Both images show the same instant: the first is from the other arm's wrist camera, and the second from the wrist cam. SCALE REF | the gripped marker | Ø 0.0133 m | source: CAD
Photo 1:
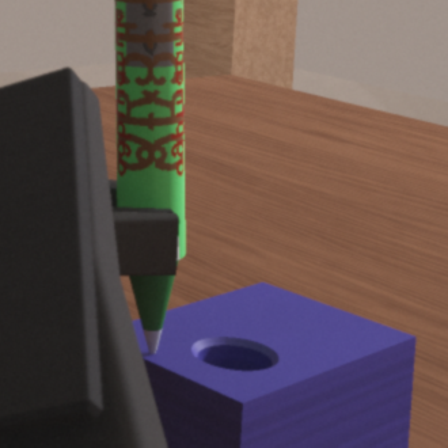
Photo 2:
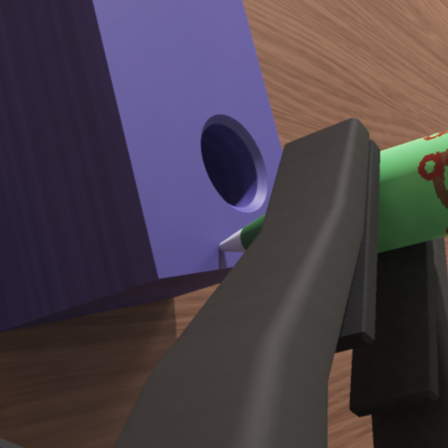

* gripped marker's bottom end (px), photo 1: (152, 352)
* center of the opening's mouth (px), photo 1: (235, 353)
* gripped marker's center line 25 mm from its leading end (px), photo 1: (151, 230)
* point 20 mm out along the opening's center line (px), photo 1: (240, 256)
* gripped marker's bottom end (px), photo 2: (222, 247)
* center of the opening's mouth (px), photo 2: (236, 163)
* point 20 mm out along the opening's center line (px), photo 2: (337, 123)
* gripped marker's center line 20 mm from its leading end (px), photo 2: (332, 215)
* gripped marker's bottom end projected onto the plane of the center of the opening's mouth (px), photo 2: (221, 247)
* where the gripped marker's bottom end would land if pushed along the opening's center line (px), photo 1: (152, 353)

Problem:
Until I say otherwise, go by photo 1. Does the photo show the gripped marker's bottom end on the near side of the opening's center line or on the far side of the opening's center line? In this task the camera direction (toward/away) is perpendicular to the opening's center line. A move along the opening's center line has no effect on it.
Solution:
near side

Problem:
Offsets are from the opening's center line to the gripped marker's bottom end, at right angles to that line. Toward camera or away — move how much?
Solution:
4.6 mm away from the camera.

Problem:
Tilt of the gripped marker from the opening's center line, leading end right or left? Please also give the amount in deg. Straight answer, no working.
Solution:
3° right

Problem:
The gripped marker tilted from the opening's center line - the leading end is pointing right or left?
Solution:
right
